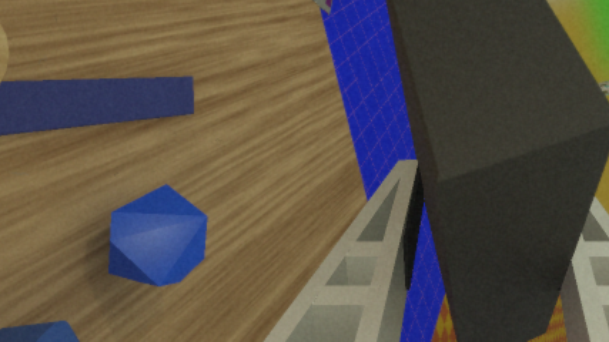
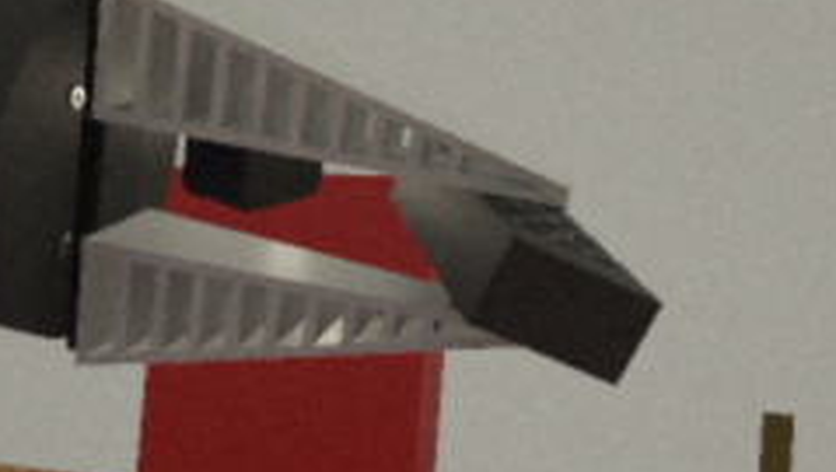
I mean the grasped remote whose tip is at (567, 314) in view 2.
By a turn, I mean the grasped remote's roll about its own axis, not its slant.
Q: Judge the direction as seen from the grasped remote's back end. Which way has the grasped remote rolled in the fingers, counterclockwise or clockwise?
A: counterclockwise
